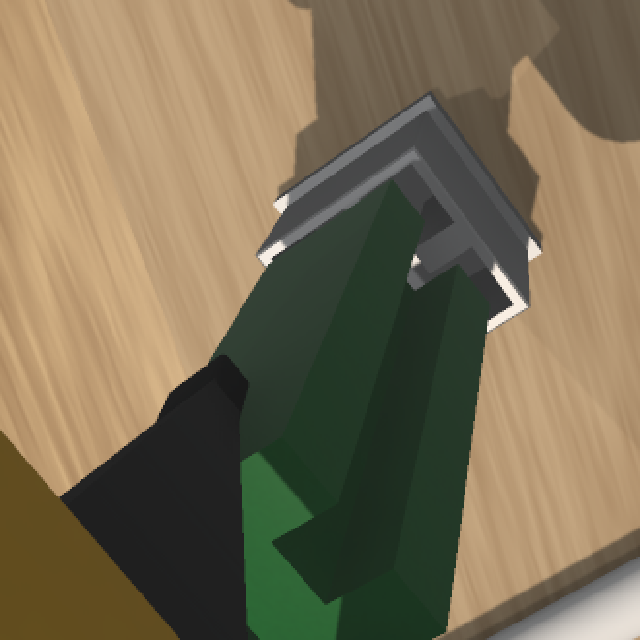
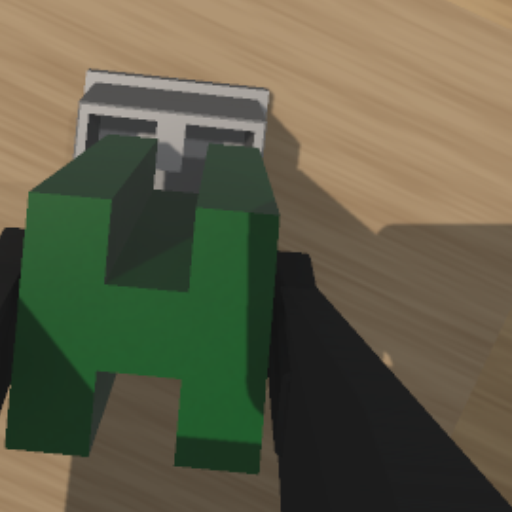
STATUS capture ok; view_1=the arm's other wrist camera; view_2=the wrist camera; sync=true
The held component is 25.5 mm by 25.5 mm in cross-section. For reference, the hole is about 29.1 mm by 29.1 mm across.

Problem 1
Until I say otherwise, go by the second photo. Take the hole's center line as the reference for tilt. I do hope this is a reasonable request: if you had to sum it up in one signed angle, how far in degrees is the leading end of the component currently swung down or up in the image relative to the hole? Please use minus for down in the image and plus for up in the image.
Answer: -5°
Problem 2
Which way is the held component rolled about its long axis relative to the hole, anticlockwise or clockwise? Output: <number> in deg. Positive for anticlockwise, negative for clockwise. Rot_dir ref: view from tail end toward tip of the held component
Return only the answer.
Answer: 1
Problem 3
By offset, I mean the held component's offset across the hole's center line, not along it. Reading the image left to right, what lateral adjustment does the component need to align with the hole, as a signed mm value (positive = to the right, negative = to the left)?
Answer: -3 mm
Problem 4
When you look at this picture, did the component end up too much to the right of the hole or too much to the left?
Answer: right
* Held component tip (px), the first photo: [377, 284]
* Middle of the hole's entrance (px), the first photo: [391, 281]
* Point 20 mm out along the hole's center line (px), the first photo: [378, 327]
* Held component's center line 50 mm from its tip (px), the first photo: [313, 458]
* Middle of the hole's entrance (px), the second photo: [162, 205]
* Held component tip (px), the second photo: [176, 217]
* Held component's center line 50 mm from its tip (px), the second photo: [157, 281]
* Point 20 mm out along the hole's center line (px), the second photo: [158, 234]
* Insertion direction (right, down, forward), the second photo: [0.01, -0.02, 1.00]
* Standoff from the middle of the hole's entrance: 7 mm
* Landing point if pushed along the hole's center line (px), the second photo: [177, 207]
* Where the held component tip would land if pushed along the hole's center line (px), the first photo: [382, 268]
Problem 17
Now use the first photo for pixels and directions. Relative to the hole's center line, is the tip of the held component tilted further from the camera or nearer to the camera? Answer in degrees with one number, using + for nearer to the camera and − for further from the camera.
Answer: 5
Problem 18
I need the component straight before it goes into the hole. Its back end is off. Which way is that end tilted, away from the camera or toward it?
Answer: Away from the camera.
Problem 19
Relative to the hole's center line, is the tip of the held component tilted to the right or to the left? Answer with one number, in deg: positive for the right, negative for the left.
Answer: 1
